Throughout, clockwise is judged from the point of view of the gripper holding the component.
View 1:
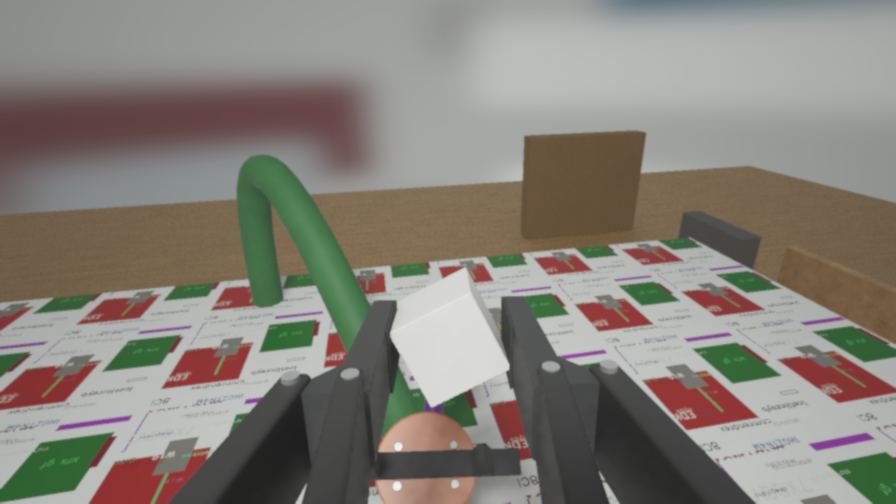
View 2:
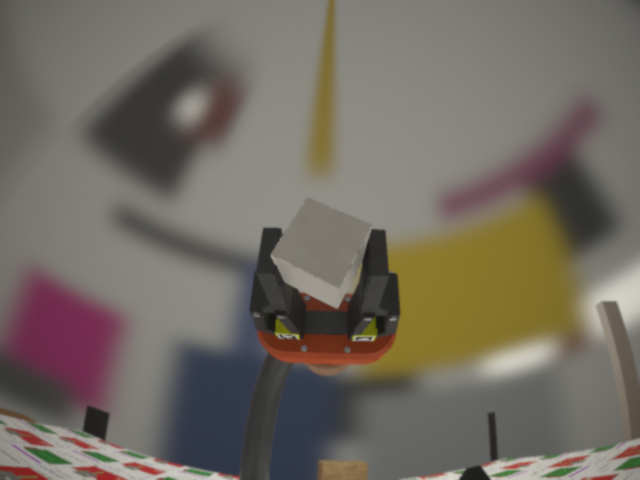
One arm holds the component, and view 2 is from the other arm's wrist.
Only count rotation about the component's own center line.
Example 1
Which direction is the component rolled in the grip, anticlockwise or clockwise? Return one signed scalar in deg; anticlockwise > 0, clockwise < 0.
26
